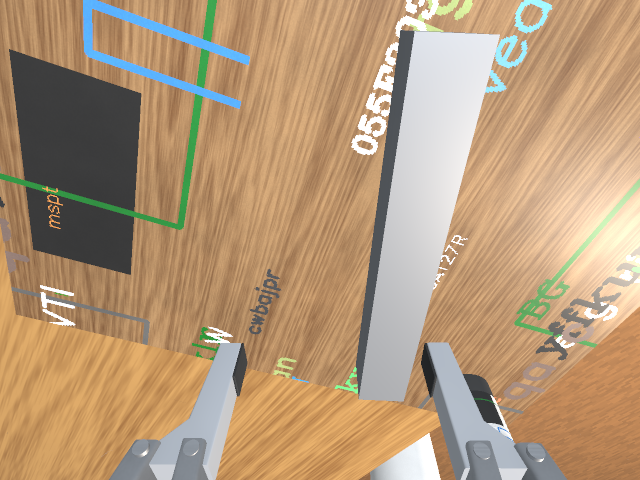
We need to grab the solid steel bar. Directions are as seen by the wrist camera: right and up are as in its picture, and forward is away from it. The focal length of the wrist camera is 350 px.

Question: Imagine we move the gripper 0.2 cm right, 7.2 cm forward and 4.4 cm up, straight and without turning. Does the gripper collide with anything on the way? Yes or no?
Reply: Yes
